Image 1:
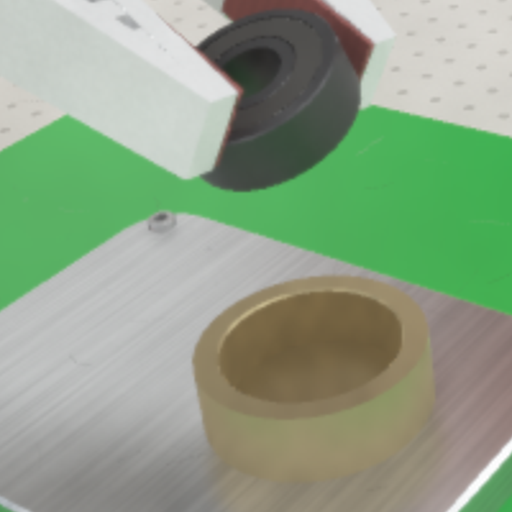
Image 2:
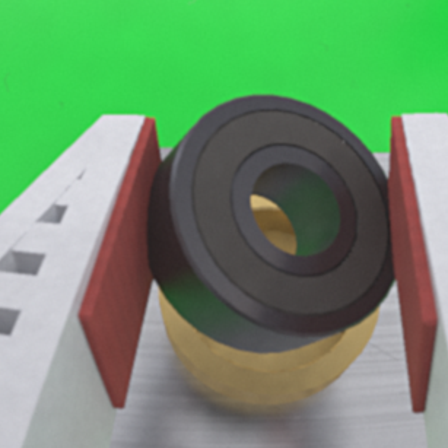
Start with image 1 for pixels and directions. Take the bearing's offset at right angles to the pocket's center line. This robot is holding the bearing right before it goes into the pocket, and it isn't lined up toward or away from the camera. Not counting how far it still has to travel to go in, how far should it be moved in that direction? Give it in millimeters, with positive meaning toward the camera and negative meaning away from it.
+5.8 mm
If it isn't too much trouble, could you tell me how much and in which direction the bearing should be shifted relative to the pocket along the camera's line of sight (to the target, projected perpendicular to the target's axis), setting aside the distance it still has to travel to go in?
5.8 mm toward the camera
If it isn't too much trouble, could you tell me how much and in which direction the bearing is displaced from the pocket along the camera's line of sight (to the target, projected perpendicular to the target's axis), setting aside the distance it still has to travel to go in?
5.8 mm away from the camera
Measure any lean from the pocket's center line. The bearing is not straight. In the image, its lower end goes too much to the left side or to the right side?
right
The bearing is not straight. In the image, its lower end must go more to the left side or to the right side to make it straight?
left
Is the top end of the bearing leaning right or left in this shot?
Left.
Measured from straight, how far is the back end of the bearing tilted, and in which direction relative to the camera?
15°, toward the camera
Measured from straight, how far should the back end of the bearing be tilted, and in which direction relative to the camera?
15°, away from the camera
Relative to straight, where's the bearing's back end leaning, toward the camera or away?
It's leaning toward the camera.
